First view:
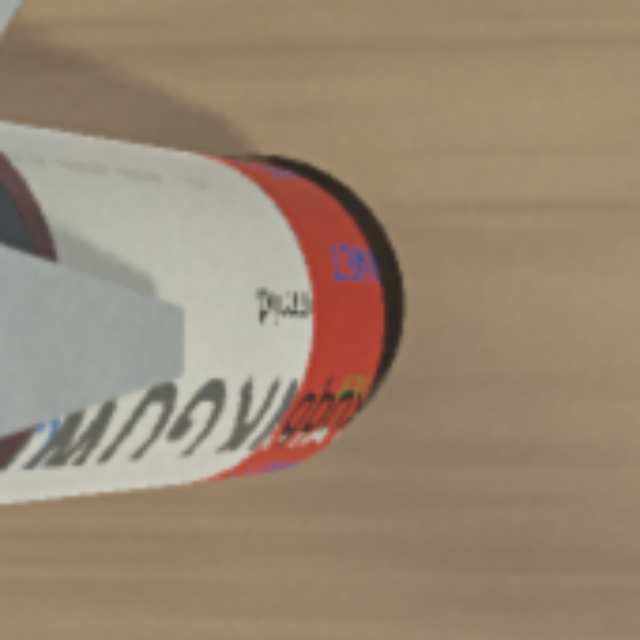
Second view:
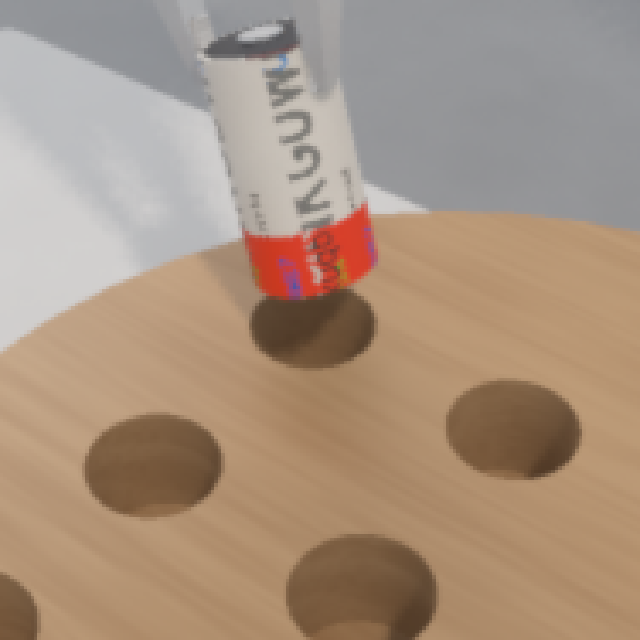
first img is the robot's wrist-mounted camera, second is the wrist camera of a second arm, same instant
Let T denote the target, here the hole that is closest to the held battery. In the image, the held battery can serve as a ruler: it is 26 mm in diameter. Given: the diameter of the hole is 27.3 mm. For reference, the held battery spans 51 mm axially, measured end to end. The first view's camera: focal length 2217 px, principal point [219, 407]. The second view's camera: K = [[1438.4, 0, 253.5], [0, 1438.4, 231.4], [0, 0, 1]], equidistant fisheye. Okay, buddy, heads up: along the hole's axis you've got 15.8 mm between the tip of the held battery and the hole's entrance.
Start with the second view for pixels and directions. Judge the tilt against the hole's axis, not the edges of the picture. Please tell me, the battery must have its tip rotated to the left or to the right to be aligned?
To the left.

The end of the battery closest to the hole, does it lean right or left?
It leans right.

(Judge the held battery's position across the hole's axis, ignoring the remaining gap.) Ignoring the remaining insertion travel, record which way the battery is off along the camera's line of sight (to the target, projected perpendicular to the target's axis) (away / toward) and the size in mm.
Toward, 0.6 mm

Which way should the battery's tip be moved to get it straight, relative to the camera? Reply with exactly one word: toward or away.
away

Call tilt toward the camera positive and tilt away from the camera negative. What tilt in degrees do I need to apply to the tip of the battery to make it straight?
-17°

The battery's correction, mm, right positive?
-0.9 mm

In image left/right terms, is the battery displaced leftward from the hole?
No
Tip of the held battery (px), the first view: [244, 320]
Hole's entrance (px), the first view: [255, 305]
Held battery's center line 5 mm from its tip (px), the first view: [216, 319]
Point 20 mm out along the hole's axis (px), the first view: [224, 326]
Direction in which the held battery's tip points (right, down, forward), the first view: [0.47, -0.02, 0.88]
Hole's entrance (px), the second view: [313, 324]
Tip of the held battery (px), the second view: [316, 269]
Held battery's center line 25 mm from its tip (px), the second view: [289, 157]
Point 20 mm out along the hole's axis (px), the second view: [312, 252]
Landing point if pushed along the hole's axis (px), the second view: [317, 326]
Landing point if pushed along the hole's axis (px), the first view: [267, 304]
